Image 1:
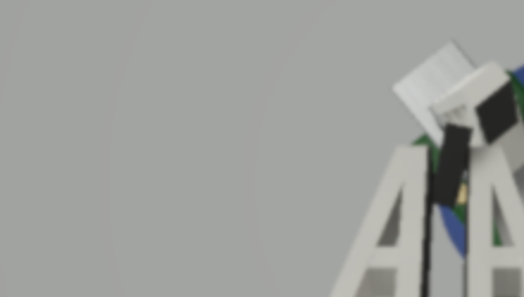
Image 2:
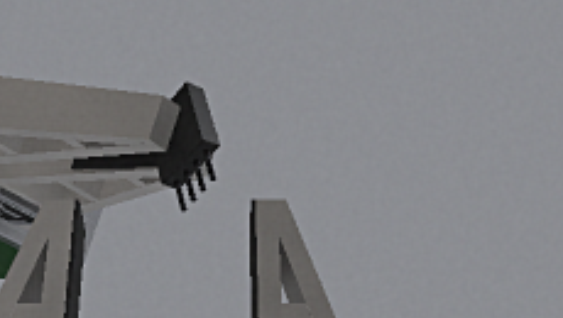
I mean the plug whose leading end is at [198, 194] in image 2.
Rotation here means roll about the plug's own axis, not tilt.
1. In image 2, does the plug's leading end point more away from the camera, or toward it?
Toward
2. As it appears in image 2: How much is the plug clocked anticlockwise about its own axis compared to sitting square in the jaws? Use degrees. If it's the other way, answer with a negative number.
12
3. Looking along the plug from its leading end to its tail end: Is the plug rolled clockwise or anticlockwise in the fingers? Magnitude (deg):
12 degrees anticlockwise
